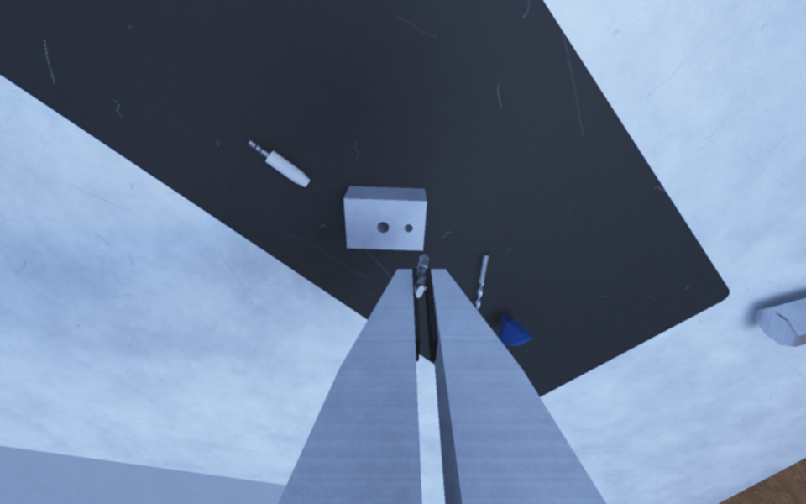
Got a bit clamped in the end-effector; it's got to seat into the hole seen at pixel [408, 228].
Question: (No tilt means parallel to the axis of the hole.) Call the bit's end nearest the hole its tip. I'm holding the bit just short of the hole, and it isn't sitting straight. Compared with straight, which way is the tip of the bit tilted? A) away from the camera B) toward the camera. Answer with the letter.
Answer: A
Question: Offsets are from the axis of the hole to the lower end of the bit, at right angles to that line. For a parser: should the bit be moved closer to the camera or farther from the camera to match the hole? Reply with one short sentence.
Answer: It should be moved farther from the camera.
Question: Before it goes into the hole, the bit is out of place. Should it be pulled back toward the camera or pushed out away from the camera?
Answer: Pushed out
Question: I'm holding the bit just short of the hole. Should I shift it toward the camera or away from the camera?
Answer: I should shift it away from the camera.
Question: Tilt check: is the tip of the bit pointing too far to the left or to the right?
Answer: right
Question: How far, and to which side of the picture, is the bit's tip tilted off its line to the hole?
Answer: 4° to the right
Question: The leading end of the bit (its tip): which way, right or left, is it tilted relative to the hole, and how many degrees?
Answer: Right, 4°
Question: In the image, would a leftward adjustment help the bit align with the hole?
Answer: Yes
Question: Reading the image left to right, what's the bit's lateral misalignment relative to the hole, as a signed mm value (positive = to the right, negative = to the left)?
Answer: +8 mm
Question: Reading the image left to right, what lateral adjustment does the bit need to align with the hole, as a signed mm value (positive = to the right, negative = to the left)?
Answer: -8 mm
